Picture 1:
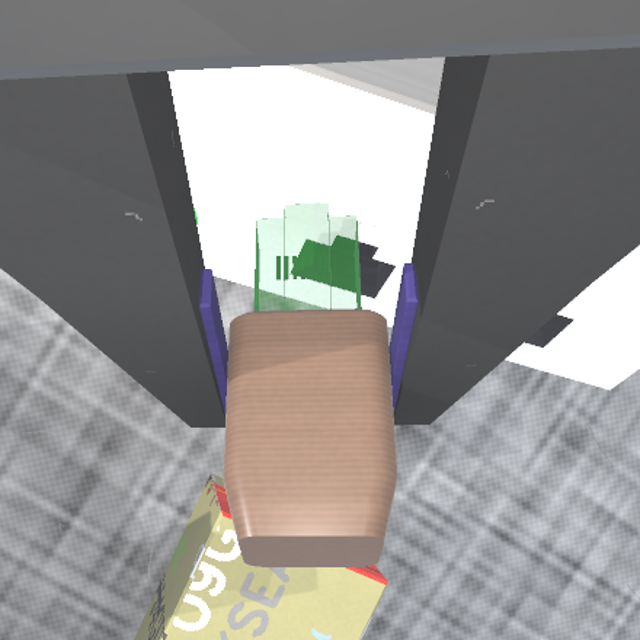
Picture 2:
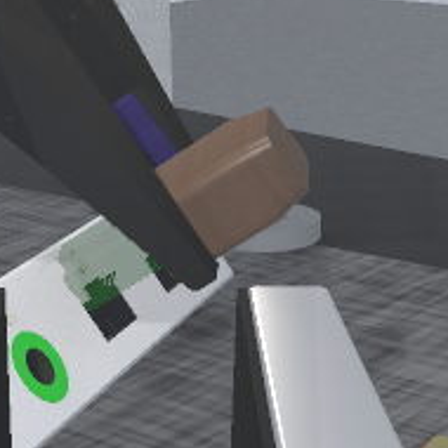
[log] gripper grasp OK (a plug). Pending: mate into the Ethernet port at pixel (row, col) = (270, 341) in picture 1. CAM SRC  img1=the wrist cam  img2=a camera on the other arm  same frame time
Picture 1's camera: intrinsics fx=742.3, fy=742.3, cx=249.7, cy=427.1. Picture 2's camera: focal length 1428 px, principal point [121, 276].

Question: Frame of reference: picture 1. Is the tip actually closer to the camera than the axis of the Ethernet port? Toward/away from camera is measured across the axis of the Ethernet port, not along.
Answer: Yes
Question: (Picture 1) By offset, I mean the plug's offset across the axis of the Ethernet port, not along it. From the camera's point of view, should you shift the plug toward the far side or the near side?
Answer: The far side
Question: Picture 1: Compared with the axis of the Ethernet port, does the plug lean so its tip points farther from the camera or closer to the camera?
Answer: Closer
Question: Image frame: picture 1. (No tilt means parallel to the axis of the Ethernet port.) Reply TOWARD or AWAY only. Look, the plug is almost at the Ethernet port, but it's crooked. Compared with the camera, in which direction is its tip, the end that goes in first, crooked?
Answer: TOWARD
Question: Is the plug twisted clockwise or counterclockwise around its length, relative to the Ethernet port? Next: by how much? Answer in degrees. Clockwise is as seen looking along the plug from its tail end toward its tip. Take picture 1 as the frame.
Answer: Counterclockwise, 18°
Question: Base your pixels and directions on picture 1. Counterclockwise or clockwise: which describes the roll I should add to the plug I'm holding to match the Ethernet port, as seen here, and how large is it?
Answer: Clockwise, 18°.
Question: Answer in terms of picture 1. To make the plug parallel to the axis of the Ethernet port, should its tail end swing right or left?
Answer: Left
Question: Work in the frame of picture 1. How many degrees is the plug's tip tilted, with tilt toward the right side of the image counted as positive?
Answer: -8°
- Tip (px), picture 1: [306, 234]
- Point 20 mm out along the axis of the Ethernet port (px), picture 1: [325, 399]
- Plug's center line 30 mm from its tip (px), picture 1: [309, 467]
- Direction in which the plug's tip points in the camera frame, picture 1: [0.02, -0.90, 0.43]
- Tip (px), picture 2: [80, 279]
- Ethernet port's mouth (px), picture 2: [110, 311]
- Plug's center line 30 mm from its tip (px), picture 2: [238, 179]
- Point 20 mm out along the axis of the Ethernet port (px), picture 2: [204, 251]
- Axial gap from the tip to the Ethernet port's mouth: 3 mm
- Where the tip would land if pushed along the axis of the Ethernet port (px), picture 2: [67, 287]
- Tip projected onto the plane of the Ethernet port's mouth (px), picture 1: [309, 217]
